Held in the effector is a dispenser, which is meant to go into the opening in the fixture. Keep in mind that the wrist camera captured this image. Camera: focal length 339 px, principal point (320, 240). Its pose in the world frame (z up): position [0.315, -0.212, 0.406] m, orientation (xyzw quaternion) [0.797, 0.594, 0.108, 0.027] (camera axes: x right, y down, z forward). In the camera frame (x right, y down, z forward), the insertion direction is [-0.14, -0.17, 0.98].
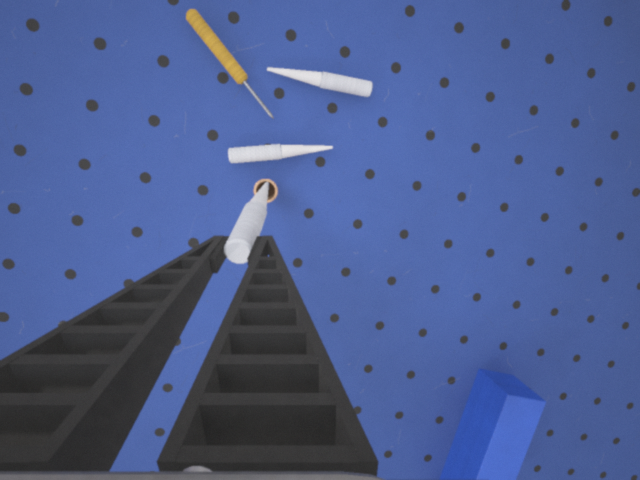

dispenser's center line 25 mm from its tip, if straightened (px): (266, 183)
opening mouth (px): (265, 190)

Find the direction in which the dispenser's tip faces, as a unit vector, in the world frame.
[-0.27, 0.22, -0.94]

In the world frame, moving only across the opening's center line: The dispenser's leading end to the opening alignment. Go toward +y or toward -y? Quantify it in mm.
2.5 mm -y
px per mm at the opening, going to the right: 1.6
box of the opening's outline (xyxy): [256, 181, 275, 200]

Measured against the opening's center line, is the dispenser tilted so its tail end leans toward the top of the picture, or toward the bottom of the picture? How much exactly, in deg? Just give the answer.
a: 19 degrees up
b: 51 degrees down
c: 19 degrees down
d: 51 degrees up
c

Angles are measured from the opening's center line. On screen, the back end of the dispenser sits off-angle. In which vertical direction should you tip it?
Up

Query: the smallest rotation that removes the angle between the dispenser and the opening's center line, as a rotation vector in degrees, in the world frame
[-13, -16, 0]
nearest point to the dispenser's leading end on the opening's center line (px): (265, 191)
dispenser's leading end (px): (267, 183)
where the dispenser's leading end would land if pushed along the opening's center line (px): (267, 183)

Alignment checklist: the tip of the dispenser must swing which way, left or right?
left

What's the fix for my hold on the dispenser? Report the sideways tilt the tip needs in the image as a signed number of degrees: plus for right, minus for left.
-8°

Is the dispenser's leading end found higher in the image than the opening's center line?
yes

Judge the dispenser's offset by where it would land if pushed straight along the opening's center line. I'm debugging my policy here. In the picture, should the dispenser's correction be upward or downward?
Downward
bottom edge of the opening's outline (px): (265, 200)

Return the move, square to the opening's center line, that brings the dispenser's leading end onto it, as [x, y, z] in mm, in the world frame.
[4.4, -2.5, 0.0]
